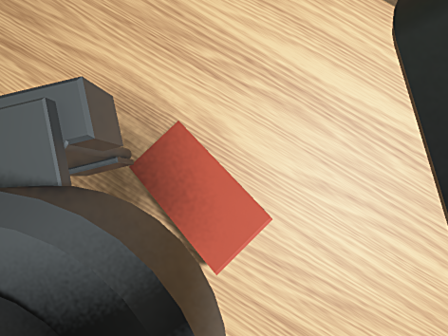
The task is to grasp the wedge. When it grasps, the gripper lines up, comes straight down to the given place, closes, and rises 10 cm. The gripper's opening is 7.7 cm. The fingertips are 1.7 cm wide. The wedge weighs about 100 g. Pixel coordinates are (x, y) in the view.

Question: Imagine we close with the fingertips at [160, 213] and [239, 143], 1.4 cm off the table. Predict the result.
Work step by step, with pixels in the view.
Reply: Way in: clear.
The fingers overlap it by 0.9 cm from their tips.
Width at the pads: 5.1 cm
Once gripped, the pads press on it head-on.
Weight: about 100 g
Center of mass: [210, 205], 1.9 cm horizontally from the middle of where it's gripped
The pads can hold that.
Answer: It's held firmly, and lifts cleanly.
